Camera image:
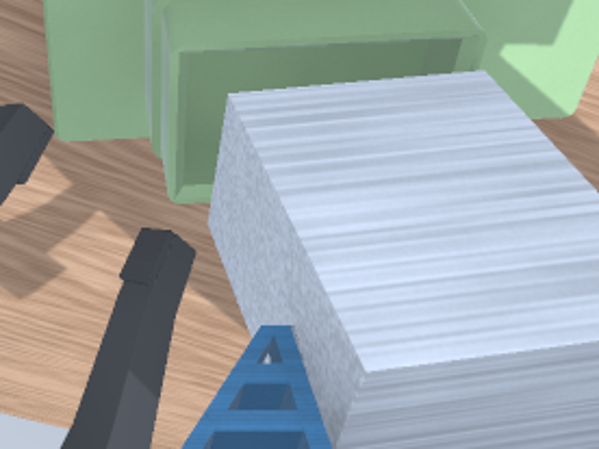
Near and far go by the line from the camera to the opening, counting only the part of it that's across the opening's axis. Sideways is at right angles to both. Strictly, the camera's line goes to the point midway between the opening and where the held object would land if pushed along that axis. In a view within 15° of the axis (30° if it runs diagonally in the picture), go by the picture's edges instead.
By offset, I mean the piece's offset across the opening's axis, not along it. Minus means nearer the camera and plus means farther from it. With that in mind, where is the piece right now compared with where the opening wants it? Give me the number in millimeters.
+4 mm

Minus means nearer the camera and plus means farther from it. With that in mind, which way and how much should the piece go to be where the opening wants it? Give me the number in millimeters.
-4 mm

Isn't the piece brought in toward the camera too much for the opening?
No

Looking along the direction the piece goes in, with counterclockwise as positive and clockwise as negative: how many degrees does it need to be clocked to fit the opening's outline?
4°

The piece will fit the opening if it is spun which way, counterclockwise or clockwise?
counterclockwise

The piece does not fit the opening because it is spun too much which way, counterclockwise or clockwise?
clockwise

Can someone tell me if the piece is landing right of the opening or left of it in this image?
It's landing right of it.

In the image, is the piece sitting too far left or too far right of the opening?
Right

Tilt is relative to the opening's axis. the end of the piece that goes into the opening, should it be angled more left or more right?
right

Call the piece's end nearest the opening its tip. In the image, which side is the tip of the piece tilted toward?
Left
